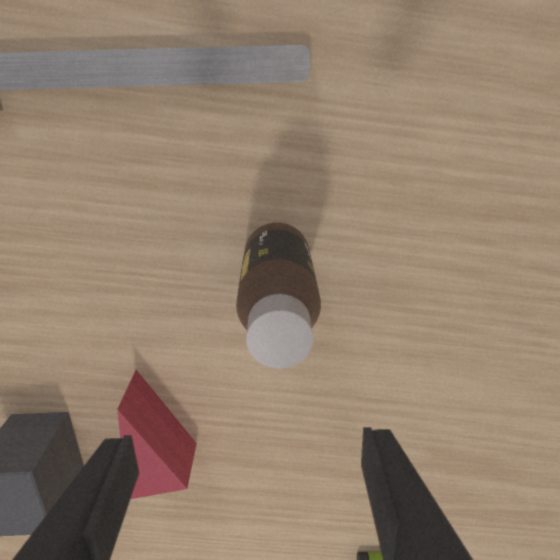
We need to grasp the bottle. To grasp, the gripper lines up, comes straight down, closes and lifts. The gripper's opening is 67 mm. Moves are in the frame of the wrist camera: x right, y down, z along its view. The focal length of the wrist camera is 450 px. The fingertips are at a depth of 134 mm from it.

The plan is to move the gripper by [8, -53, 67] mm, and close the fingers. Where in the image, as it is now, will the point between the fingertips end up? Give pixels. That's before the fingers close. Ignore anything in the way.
[276, 273]

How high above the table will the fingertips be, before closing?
81 mm

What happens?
It slips out as the fingers close.
